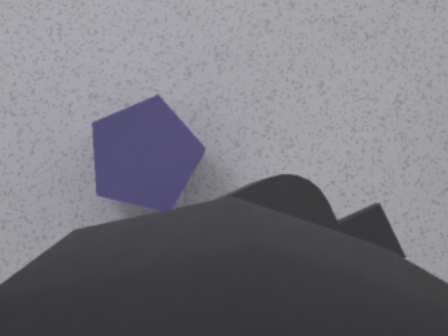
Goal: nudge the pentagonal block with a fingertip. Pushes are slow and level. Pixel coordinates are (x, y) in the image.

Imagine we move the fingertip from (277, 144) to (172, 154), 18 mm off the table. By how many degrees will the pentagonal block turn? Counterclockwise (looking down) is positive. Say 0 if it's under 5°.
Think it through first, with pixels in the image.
In the image, it goes mostly left.
The center of mass is at (147, 157).
The push's line passes through the center of mass.
Pushing left, through the center of mass, slides it with almost no turn.
Answer: 0
